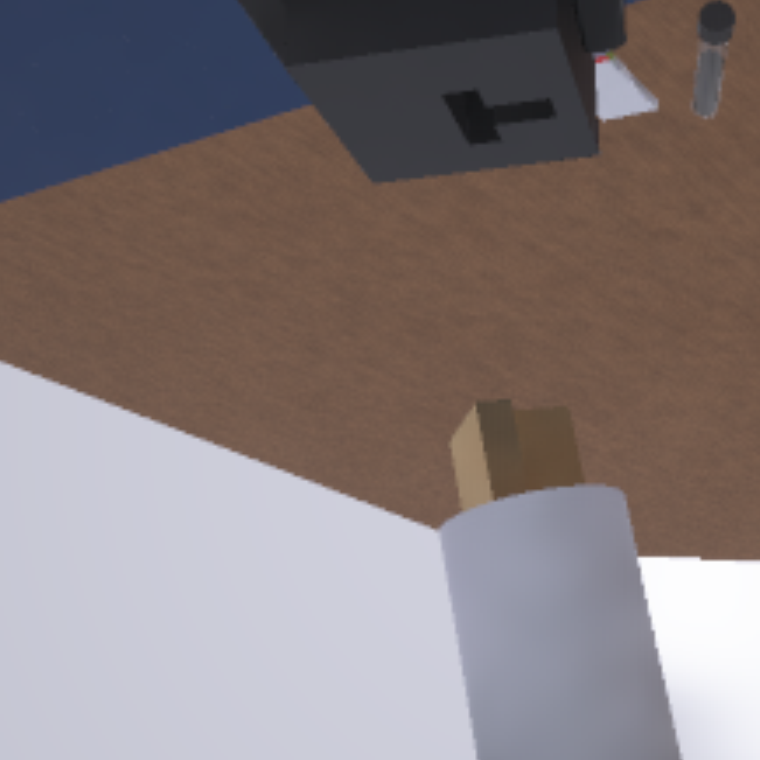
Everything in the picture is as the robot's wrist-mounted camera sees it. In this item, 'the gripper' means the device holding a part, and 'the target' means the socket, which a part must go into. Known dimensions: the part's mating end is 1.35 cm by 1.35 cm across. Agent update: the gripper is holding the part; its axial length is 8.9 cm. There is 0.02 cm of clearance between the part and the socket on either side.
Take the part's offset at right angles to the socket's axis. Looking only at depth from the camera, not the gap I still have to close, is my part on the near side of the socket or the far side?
It's on the near side.

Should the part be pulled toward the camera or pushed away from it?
pushed

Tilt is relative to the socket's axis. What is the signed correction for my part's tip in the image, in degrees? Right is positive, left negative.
9°

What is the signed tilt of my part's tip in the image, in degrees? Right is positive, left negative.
-9°
